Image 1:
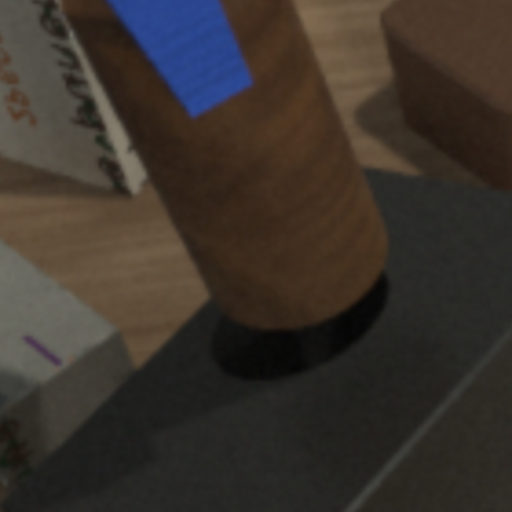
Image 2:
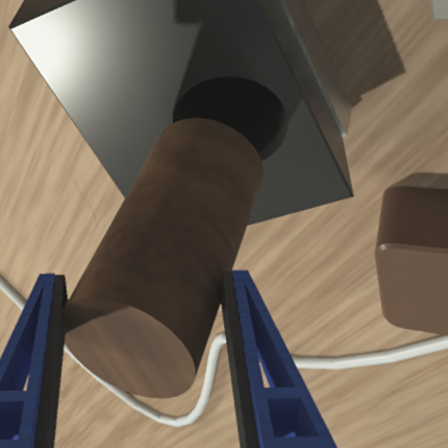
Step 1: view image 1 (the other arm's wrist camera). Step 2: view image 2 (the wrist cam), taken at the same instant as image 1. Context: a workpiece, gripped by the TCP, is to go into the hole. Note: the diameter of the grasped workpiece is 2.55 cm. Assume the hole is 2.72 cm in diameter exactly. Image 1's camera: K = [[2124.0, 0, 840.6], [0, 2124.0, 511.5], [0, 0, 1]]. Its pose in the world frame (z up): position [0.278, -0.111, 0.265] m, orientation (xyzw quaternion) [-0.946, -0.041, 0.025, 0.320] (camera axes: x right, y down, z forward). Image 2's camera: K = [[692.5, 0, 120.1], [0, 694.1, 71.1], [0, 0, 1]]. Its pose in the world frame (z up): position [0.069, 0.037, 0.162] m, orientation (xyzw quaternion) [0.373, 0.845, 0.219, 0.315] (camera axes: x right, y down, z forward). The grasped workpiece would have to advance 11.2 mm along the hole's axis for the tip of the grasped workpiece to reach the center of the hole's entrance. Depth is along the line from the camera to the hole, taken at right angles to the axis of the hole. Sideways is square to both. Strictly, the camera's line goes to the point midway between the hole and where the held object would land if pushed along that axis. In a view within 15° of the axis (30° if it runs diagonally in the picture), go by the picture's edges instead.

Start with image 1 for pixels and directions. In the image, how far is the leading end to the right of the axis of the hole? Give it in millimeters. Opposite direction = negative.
3.6
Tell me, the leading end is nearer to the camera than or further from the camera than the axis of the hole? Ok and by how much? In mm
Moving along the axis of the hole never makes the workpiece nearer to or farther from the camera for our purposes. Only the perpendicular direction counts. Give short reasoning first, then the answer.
Image 1: leading end at (297,258), hole at (299,315)
Image 2: leading end at (208,163), hole at (229,124)
Let g be the gap along the axis, d the offset away from image 1's camera, and s the offset to the right in image 1
s ≈ 3.6 mm
In image 1 it looks 7.2 mm out along the axis: 0.84 g + 0.54 d = 7.2
In image 2 it looks -4.6 mm across the axis (right is positive): 0.99 d - 0.11 s = -4.6
Solving: g = 11.3 mm, d = -4.2 mm
Final answer: nearer, 4.2 mm
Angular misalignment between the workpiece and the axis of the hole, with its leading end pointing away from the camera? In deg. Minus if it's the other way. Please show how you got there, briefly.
If it were straight, the workpiece would be seen about 59° from end-on
It's seen about 45° from end-on
Its back end leans 59 - 45 = 14° nearer to the camera, so its leading end points further from the camera
Final answer: 14
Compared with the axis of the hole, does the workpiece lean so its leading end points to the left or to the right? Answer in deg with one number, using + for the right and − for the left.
-3
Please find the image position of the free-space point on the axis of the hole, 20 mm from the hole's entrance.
(238,206)
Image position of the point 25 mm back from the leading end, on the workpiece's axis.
(237,129)
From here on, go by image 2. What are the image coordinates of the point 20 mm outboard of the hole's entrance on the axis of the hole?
(228,179)
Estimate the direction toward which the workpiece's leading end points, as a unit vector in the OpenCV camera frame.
[0.38, -0.53, 0.76]
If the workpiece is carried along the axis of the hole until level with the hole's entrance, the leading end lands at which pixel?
(210,133)
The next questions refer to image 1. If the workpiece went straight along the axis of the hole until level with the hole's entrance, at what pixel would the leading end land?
(330,318)
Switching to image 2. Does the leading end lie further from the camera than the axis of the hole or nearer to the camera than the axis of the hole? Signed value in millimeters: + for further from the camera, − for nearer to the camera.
3.2
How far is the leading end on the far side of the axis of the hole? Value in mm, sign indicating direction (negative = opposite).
3.2
